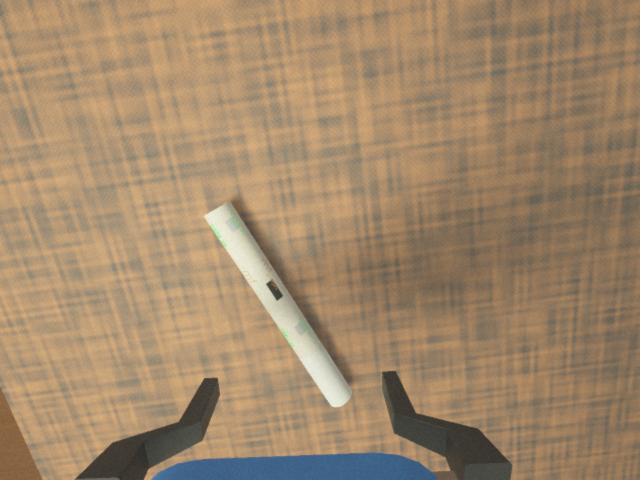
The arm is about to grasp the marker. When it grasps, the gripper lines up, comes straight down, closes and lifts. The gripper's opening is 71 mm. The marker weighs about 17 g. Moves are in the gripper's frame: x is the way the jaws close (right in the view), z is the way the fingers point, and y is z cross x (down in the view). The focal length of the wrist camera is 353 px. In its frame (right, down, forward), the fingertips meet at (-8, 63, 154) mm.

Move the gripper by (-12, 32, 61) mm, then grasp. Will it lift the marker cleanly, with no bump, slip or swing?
Yes.
